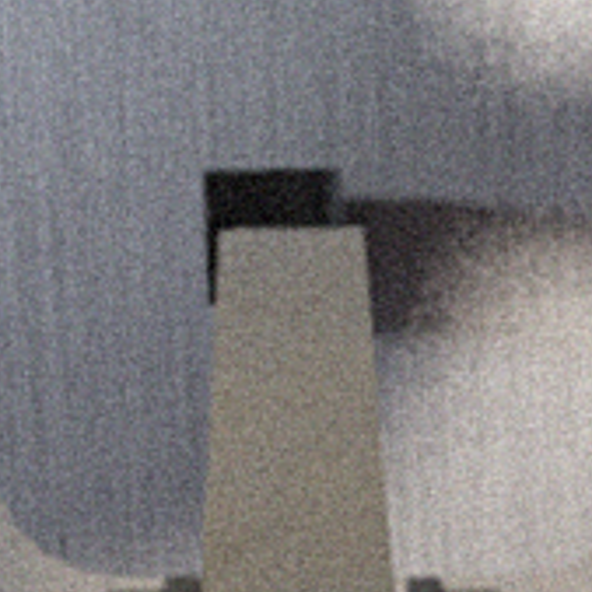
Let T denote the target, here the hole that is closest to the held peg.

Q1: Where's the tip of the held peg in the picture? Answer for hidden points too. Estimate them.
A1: (291, 294)

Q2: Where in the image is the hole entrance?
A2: (274, 236)

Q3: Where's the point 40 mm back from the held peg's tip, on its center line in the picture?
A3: (296, 541)

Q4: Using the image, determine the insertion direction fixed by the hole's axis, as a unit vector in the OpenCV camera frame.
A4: [0.05, -0.11, 0.99]

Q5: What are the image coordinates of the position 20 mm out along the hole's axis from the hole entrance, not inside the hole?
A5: (250, 325)

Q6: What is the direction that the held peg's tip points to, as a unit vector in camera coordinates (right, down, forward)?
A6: [-0.04, -0.16, 0.99]

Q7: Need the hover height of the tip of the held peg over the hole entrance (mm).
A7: 8.2 mm

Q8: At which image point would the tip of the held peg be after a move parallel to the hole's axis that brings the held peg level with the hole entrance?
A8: (300, 259)

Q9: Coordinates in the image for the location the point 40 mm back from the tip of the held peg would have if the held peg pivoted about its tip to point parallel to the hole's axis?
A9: (239, 515)

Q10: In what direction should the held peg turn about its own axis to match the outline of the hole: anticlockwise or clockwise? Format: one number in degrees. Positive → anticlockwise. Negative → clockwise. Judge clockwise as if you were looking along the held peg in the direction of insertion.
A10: 2

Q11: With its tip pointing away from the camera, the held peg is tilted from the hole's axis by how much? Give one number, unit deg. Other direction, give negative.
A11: -1

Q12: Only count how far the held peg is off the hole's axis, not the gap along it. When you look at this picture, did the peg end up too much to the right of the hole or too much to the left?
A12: right

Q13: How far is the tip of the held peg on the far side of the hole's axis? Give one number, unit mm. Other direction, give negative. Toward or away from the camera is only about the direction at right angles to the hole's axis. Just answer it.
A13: 1.4

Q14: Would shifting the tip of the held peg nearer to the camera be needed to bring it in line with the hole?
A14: Yes

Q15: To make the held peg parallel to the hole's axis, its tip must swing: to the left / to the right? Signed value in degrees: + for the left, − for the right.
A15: -6

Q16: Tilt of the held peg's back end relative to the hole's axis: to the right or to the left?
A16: Right
